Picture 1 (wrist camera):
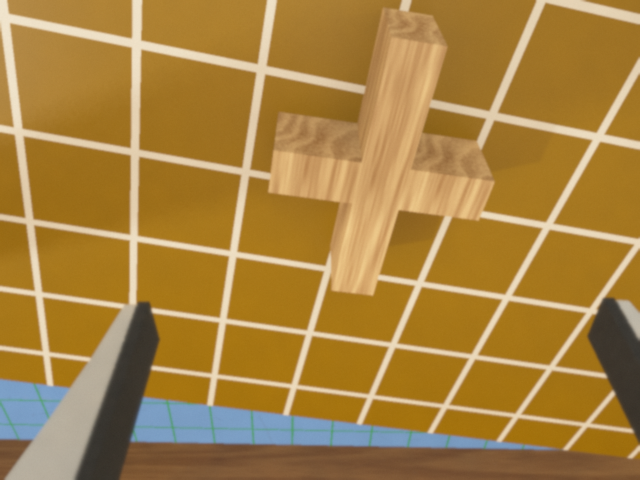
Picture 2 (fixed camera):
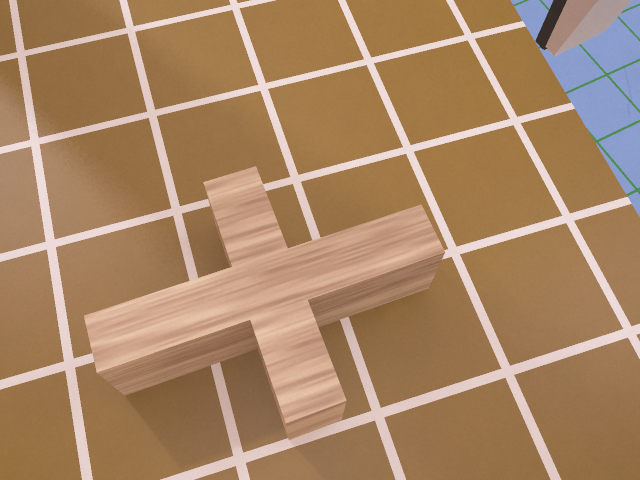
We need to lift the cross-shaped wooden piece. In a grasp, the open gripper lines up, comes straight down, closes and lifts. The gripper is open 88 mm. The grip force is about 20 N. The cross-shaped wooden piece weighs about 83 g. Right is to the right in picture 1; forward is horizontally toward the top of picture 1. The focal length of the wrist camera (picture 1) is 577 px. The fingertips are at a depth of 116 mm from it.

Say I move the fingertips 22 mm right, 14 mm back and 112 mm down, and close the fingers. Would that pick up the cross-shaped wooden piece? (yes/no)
no

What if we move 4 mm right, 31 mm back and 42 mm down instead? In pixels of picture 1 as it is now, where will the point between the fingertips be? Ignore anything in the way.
(372, 286)

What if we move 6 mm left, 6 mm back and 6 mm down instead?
(344, 317)

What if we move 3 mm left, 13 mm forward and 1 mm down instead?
(361, 265)

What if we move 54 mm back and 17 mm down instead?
(358, 410)
